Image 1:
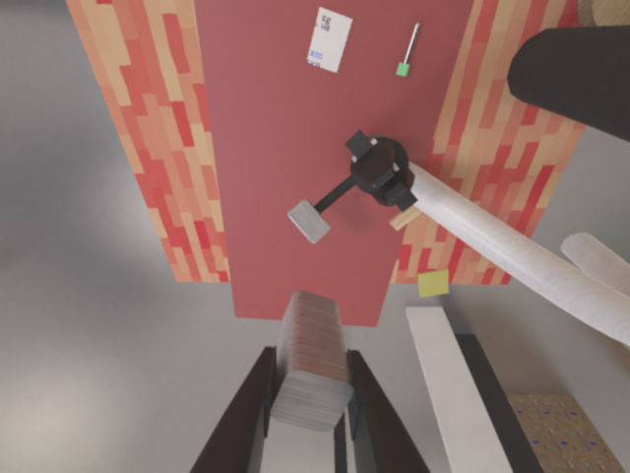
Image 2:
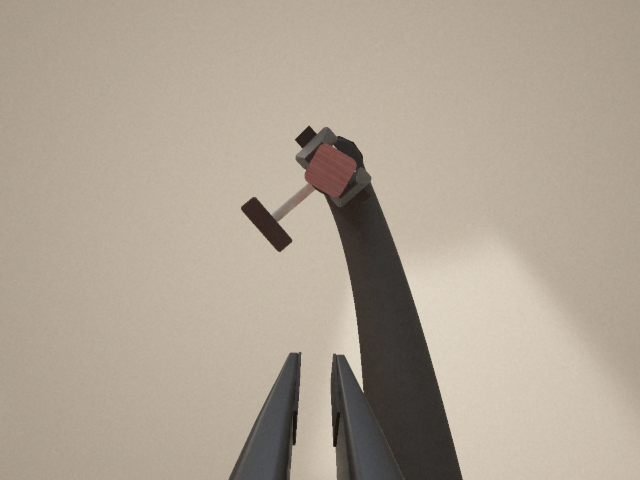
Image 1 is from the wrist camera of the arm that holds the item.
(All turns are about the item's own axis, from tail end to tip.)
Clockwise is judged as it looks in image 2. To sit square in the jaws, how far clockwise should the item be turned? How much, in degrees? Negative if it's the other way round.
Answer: 18
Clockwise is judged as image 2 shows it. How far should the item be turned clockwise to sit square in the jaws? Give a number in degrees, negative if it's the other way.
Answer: 18
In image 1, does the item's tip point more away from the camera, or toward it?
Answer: away
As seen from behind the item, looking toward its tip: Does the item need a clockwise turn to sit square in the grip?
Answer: no
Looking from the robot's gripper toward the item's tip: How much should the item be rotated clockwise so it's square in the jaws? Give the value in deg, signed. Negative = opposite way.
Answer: -18
